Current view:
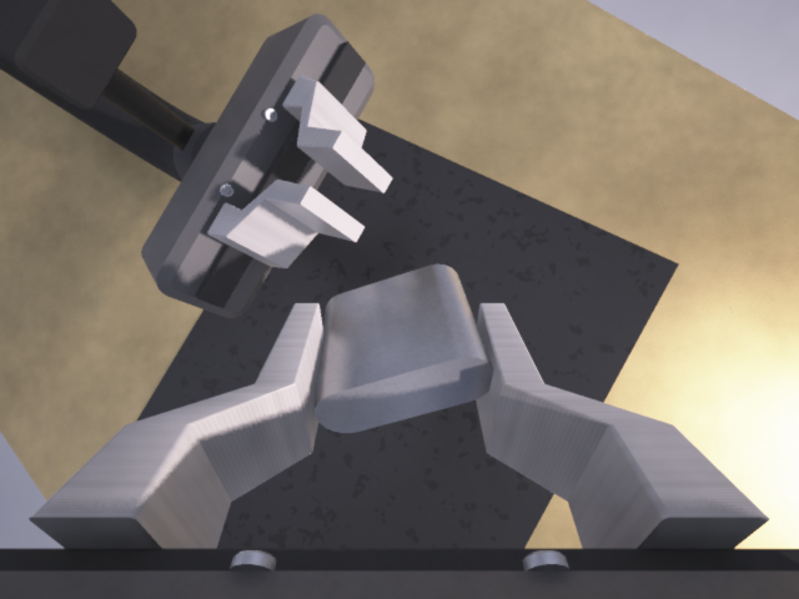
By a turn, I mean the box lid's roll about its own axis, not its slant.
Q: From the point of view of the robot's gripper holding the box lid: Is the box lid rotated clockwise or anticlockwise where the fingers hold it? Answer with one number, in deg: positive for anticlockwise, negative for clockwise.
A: 18
